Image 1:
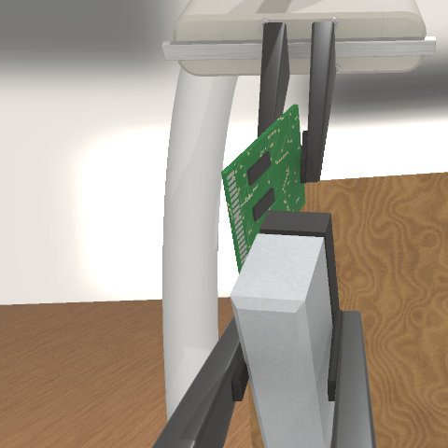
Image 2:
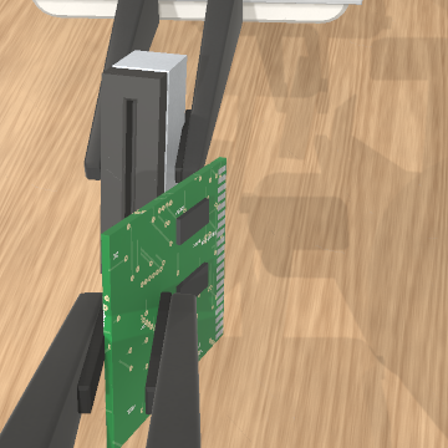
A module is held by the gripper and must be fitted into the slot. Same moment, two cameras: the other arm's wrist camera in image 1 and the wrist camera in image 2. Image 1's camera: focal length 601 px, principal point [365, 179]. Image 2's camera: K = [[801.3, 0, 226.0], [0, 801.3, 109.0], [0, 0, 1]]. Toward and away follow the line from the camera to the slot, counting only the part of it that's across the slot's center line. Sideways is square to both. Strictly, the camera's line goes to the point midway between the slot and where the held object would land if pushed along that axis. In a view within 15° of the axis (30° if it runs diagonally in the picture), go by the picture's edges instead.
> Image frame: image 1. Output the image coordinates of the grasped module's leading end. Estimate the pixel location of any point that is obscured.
[232, 229]
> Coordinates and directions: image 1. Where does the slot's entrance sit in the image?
[309, 297]
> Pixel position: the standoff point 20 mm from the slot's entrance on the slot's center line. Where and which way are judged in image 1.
[324, 246]
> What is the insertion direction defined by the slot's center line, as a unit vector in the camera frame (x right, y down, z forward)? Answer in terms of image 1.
[-0.13, 0.56, -0.82]
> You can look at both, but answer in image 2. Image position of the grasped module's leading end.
[221, 247]
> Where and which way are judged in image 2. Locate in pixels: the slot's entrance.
[128, 180]
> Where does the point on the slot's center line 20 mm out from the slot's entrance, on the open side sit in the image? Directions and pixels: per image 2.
[102, 212]
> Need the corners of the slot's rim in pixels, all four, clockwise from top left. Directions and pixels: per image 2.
[125, 100], [134, 101], [131, 256], [123, 255]
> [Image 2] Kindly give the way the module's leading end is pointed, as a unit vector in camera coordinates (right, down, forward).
[0.43, -0.23, 0.87]
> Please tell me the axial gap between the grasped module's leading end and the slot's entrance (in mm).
27
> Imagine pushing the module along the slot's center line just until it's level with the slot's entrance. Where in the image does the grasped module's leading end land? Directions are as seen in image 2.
[243, 200]
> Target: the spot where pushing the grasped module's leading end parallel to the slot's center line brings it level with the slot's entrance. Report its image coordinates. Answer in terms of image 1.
[200, 293]
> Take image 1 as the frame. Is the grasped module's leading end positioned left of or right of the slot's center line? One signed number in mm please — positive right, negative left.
-26
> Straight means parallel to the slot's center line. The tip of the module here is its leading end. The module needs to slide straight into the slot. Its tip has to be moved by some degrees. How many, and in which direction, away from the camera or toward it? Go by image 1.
6 degrees, toward the camera.
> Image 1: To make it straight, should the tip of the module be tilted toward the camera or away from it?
The tip should be tilted 6° toward the camera.
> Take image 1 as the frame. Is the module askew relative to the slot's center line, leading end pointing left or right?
left
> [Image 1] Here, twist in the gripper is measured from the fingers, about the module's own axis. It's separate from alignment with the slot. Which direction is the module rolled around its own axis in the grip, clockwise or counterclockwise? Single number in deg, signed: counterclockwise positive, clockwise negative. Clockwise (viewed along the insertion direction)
0
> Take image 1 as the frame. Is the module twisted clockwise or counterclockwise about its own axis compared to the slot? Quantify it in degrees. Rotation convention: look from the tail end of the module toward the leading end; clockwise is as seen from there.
2° counterclockwise
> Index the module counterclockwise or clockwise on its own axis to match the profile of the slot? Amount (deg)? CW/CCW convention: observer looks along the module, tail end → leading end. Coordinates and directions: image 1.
2° clockwise
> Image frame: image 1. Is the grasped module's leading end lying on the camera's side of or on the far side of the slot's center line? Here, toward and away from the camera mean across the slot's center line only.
far side
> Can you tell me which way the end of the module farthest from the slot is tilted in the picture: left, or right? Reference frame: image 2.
Left
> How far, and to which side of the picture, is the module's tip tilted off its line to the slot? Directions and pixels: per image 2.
15° to the right
